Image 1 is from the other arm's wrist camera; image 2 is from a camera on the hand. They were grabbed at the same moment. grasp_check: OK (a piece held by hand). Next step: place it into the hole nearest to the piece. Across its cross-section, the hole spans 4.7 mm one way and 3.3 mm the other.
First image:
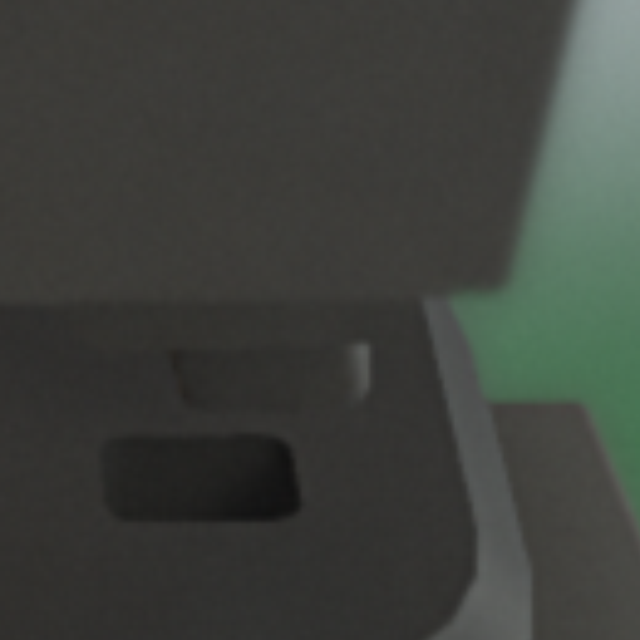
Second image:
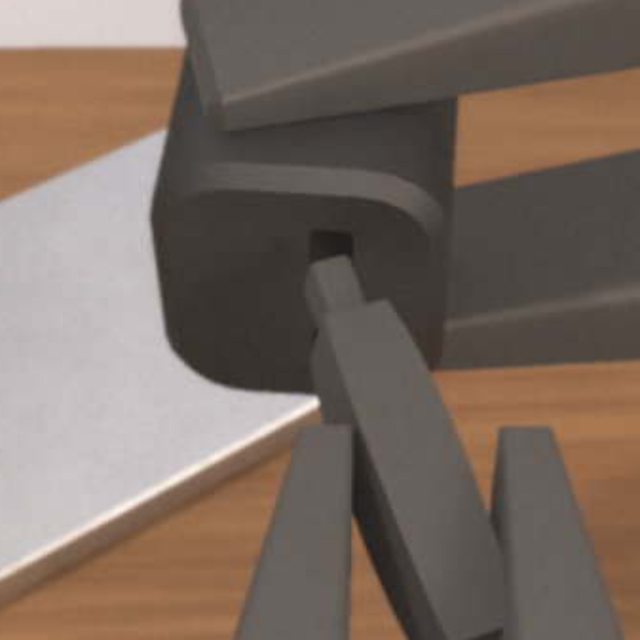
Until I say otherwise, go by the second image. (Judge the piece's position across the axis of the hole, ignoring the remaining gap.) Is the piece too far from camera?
No
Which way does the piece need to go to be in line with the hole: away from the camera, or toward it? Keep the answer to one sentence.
It needs to go away from the camera.
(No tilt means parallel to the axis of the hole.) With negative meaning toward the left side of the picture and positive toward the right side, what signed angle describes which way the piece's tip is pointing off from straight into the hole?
-25.3°
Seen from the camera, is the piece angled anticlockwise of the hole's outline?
No
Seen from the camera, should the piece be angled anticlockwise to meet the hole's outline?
Yes
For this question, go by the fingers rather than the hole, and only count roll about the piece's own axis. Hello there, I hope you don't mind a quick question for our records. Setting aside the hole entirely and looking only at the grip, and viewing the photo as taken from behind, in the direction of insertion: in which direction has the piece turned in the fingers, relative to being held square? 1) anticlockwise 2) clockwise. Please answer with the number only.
2
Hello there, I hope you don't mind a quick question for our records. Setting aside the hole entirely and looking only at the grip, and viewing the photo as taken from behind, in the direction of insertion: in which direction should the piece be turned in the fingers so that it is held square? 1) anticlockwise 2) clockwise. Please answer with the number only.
1
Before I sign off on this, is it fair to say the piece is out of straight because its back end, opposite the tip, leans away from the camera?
Yes
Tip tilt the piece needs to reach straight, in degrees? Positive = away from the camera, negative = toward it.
+11.0°
